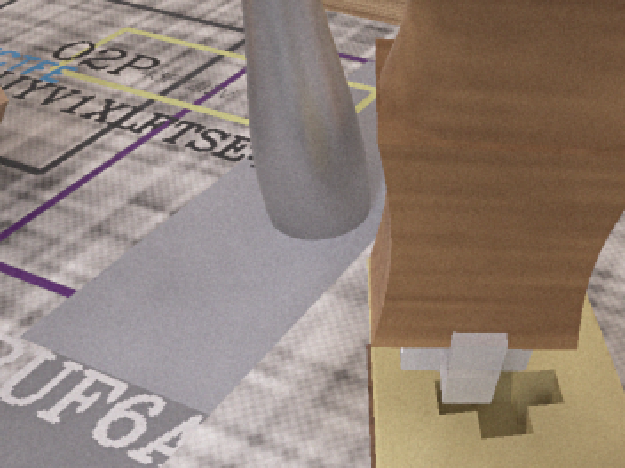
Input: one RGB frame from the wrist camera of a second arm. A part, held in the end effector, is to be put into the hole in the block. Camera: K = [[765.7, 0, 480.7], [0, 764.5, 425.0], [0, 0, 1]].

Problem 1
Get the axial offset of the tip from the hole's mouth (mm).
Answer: 7.5

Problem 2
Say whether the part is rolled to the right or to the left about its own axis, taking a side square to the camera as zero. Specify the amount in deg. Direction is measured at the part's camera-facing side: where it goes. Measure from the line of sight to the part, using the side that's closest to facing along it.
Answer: 13.9° right

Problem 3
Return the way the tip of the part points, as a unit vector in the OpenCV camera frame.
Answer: [-0.14, 0.48, 0.86]

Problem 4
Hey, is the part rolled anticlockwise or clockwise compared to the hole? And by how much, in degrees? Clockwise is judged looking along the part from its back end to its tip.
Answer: 1.7° clockwise

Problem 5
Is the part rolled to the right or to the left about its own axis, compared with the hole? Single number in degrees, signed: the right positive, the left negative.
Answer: -1.7

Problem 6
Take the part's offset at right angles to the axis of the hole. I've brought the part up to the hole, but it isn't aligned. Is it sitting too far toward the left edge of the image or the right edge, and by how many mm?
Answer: The left edge, 5.3 mm

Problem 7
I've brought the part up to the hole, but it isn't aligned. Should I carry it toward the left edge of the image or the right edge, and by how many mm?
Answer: The right edge, 5.3 mm

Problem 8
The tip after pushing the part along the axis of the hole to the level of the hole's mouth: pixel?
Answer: [462, 390]

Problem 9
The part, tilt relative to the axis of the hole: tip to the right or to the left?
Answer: Left

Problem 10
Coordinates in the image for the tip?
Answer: [461, 352]

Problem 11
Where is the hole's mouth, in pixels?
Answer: [498, 391]

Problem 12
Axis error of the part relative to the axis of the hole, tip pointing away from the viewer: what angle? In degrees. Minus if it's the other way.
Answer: 15.2

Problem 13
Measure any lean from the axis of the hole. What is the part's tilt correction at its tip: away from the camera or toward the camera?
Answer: The tip needs 15.2° toward the camera.

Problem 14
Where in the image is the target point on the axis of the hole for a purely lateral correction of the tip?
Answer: [498, 353]

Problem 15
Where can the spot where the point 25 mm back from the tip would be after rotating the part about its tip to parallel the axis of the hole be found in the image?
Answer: [456, 193]

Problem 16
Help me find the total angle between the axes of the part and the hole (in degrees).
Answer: 17.3
